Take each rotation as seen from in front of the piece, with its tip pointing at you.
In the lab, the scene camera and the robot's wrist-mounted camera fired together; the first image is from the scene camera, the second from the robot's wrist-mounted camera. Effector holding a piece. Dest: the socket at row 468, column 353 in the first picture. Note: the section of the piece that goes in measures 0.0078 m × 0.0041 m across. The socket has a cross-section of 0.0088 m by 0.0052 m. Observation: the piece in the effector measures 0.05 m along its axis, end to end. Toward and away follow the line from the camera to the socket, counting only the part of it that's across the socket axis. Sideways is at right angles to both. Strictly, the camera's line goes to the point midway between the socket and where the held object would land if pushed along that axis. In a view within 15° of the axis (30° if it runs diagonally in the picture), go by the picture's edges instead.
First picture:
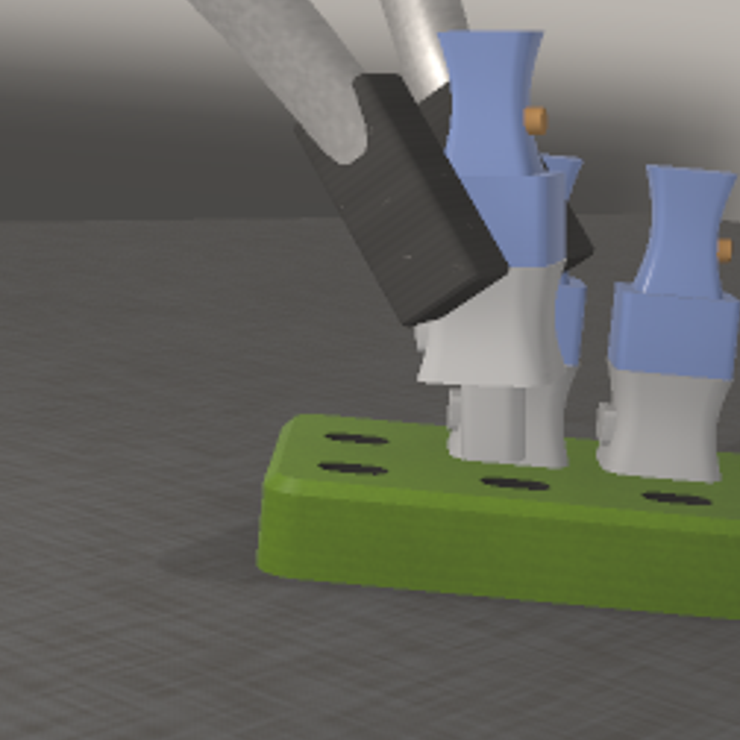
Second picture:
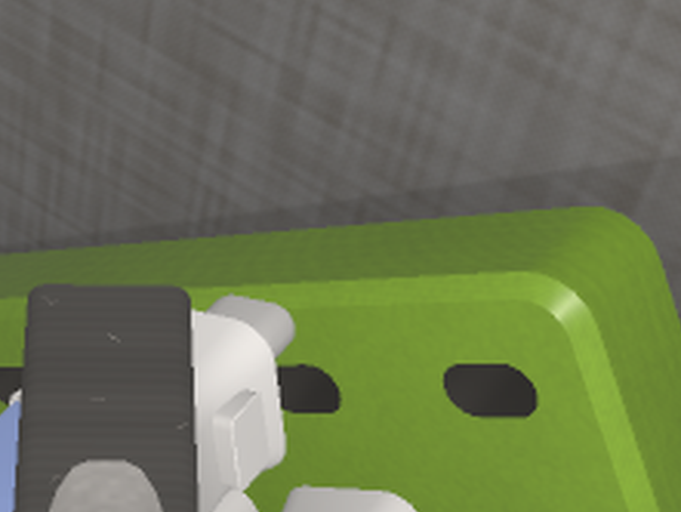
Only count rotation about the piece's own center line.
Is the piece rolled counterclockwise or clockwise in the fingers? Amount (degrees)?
Clockwise, 12.0°
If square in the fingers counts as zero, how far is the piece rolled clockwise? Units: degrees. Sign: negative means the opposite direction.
12.0
